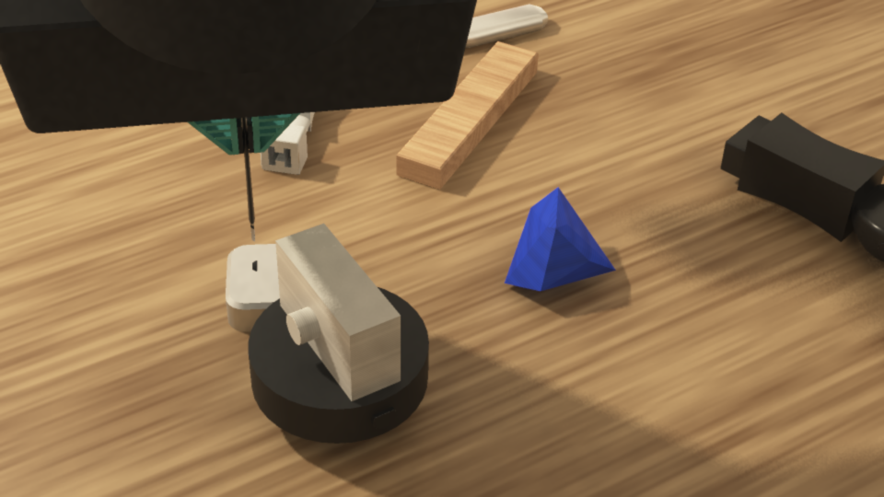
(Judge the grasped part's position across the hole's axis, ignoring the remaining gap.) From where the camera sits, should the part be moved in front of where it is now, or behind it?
in front

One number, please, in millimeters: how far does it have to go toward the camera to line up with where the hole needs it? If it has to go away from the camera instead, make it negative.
+2.5 mm

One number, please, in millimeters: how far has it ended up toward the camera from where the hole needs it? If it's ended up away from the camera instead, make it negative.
-2.5 mm
